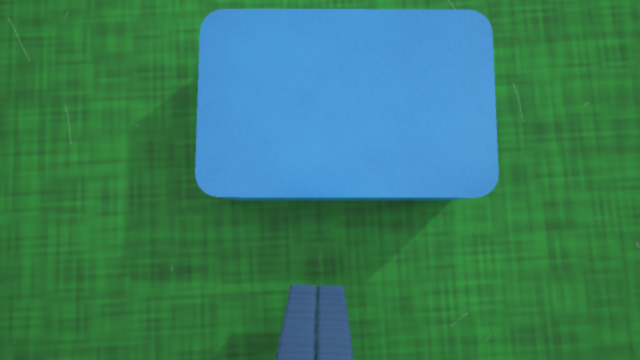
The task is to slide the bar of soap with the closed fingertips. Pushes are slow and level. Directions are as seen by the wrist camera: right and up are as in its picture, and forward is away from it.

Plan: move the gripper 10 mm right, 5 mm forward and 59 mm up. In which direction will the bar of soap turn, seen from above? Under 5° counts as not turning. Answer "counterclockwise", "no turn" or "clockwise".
no turn

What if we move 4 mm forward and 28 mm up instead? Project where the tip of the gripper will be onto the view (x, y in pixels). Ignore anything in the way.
(316, 209)

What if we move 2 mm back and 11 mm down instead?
(316, 338)

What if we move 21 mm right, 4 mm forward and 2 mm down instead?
(381, 304)

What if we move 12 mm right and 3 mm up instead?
(354, 292)

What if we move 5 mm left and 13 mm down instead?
(302, 343)
